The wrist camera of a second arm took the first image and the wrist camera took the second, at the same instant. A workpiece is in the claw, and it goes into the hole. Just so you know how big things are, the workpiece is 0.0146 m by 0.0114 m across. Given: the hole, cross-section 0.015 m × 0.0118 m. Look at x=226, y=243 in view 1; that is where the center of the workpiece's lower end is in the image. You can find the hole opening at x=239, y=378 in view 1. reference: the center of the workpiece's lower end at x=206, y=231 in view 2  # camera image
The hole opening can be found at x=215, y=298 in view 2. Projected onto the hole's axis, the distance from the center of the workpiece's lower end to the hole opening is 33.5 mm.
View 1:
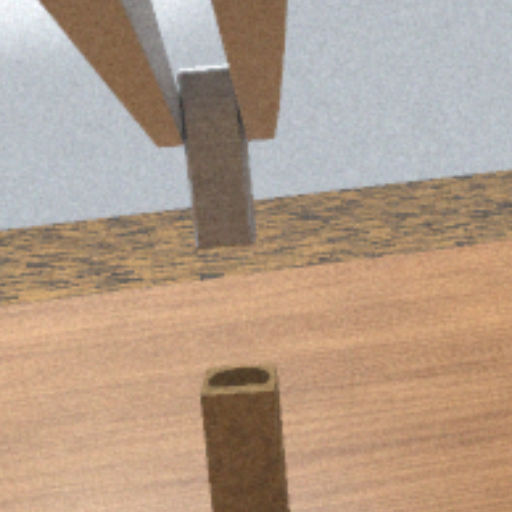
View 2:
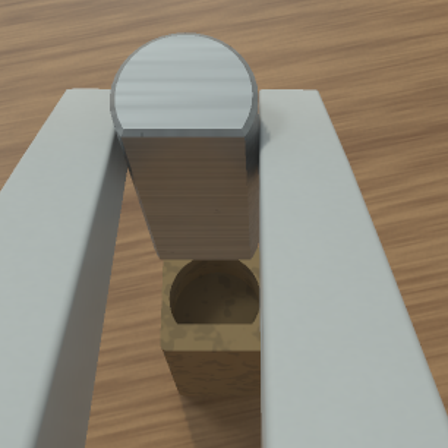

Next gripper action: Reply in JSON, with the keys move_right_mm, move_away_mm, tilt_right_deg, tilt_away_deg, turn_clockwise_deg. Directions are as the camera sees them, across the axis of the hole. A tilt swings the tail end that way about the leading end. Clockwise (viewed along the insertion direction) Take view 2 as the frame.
{"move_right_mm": 0.0, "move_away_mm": -0.2, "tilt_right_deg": 1, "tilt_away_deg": 0, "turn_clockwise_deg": 0}

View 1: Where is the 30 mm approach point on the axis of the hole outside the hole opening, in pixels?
x=227, y=258

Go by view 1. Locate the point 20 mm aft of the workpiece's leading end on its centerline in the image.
x=217, y=159

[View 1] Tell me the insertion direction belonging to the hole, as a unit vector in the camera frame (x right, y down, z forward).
[0.09, 0.99, 0.15]

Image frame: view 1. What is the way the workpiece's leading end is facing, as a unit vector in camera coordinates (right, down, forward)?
[0.10, 0.98, 0.15]

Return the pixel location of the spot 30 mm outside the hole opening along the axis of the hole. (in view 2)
x=207, y=240

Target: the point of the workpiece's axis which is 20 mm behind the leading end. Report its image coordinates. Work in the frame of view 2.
x=197, y=176

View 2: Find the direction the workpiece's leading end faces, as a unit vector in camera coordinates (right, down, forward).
[0.01, 0.38, 0.93]

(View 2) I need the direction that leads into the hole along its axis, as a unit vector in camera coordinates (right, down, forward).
[0.00, 0.38, 0.92]

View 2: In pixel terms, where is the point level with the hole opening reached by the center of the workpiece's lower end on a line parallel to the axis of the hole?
x=215, y=297

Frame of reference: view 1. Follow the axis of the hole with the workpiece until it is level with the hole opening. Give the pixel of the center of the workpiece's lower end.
x=239, y=378
